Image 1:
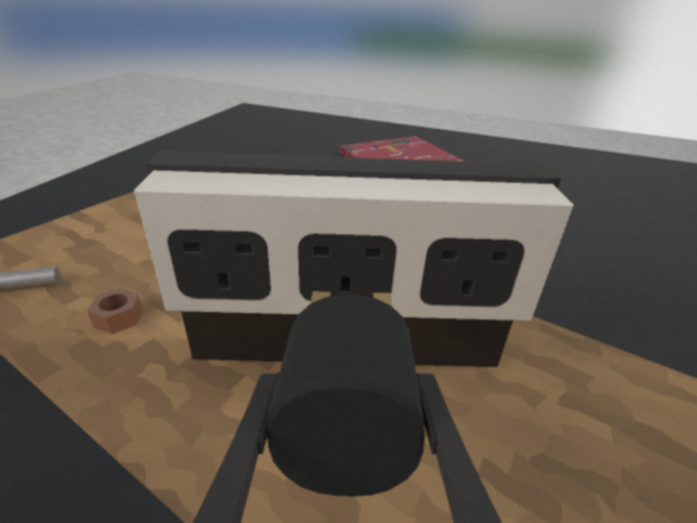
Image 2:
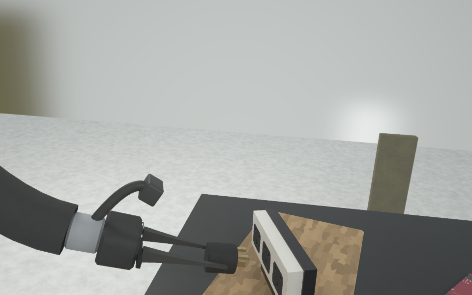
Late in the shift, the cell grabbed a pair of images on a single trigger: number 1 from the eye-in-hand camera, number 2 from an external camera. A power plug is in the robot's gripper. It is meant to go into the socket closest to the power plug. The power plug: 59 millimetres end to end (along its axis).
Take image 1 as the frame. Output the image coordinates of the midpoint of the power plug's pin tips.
(351, 318)

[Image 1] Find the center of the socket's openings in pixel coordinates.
(346, 270)

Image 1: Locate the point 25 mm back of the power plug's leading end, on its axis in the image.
(349, 360)

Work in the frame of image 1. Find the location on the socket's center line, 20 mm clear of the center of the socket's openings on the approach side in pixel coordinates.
(346, 299)

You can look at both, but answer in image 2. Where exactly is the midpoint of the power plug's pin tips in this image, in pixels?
(245, 259)

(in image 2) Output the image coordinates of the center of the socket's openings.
(266, 257)

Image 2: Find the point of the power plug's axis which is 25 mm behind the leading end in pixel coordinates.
(229, 258)

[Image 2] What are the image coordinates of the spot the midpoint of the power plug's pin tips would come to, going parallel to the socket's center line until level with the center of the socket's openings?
(266, 257)

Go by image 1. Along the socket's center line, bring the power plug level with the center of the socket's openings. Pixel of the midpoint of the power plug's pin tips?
(351, 270)

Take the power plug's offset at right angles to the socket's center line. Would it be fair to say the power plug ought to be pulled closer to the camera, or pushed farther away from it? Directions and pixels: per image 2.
pushed

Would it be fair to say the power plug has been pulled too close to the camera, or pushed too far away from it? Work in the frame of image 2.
pulled

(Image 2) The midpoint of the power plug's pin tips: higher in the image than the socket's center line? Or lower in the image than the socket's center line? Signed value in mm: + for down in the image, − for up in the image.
+1.1

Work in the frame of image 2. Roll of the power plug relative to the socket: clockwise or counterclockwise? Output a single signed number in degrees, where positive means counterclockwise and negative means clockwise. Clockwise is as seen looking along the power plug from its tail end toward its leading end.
+2.1

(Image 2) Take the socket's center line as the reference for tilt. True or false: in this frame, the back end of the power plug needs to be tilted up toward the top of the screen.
False

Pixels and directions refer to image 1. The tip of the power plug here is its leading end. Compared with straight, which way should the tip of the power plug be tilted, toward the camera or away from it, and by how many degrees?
Toward the camera, 7.7°
